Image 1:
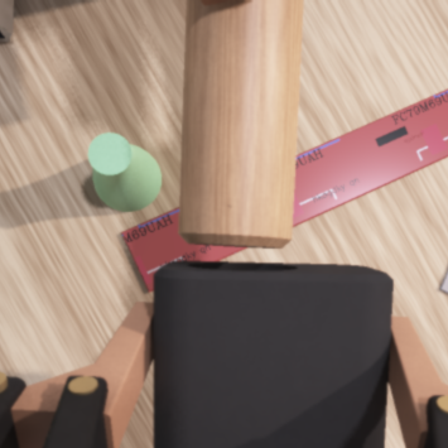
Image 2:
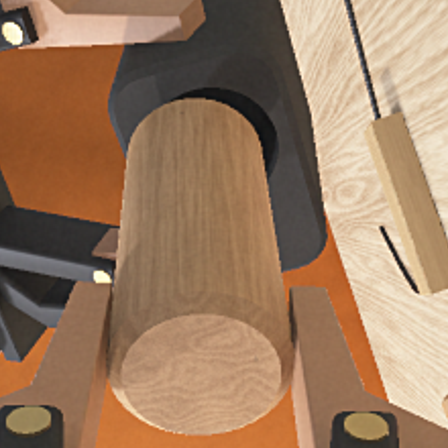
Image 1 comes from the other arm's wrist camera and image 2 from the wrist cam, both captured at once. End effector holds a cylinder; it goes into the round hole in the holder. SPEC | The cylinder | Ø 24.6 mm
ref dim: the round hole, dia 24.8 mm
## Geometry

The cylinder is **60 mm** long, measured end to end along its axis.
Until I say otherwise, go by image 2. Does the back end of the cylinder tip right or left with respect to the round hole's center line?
right

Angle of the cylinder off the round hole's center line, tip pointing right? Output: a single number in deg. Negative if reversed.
-4

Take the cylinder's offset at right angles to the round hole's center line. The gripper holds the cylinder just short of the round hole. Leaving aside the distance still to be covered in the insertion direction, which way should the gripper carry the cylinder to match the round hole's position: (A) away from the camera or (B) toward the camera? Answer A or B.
A

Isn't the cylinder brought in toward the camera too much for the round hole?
Yes

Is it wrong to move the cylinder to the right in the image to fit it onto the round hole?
No

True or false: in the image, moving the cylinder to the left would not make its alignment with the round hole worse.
False
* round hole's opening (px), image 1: (242, 266)
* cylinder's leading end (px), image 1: (235, 246)
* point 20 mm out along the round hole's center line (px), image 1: (244, 175)
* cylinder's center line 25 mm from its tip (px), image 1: (240, 129)
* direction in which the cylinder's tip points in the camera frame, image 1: [-0.05, 1.00, 0.08]
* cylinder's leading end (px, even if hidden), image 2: (194, 155)
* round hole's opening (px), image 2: (212, 148)
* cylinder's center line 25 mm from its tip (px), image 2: (197, 228)
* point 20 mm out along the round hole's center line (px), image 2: (209, 202)
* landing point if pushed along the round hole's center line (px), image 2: (196, 144)
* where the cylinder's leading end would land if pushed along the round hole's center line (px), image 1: (234, 266)

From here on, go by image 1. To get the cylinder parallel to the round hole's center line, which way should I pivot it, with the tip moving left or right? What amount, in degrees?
1° right
